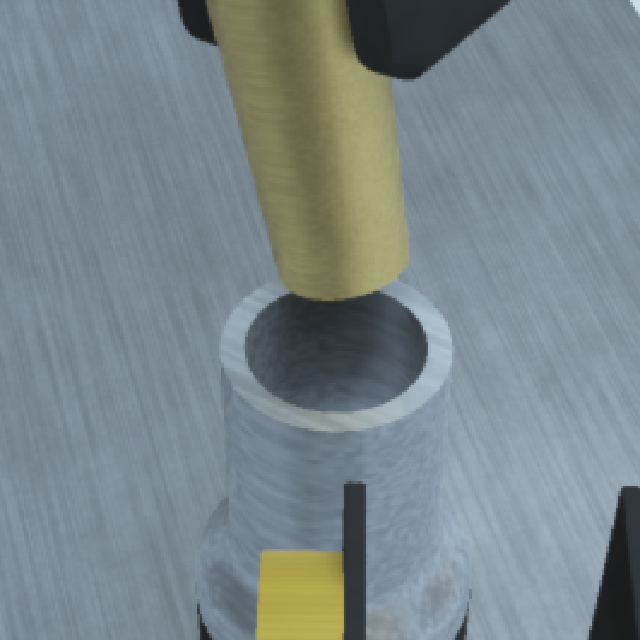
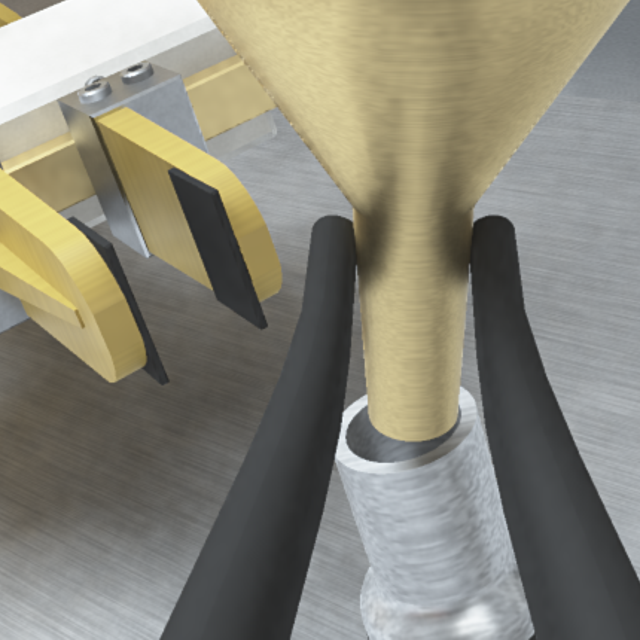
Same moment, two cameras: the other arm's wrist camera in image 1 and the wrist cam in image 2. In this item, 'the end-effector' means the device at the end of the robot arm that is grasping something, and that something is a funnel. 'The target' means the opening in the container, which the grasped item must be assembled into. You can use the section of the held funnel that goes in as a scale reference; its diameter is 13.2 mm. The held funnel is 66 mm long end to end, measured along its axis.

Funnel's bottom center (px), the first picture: (343, 262)
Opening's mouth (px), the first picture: (336, 346)
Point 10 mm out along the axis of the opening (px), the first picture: (337, 251)
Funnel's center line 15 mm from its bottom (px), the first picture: (312, 91)
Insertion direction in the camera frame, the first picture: [0.00, 0.63, 0.78]
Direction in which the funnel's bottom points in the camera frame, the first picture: [0.17, 0.74, 0.65]
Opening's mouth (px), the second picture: (403, 424)
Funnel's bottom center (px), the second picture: (413, 412)
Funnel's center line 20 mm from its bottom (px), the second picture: (413, 270)
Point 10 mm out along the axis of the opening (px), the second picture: (383, 358)
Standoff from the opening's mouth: 4.4 mm
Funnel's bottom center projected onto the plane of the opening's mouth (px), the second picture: (421, 442)
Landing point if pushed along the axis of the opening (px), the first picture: (343, 303)
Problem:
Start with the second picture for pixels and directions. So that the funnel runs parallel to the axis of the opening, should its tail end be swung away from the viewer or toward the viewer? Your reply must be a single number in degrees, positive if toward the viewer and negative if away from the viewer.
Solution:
-5
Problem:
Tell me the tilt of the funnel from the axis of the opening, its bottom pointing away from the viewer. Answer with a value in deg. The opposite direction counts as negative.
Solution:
5
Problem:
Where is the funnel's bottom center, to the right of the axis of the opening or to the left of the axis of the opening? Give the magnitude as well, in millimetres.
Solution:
Right, 1.6 mm
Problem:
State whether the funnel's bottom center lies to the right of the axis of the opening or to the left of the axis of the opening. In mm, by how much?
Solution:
Right, 1.6 mm
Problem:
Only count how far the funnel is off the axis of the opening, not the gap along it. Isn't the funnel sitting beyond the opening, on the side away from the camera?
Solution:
No
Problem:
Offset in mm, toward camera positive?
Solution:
4.7 mm
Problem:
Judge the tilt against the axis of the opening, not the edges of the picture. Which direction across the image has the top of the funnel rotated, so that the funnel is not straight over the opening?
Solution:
Right
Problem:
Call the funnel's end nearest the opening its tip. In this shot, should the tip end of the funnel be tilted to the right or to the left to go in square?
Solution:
It should be tilted to the right.
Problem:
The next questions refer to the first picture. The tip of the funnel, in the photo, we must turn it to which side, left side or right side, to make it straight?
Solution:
left
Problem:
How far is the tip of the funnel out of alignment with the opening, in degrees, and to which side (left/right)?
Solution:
10 degrees, right
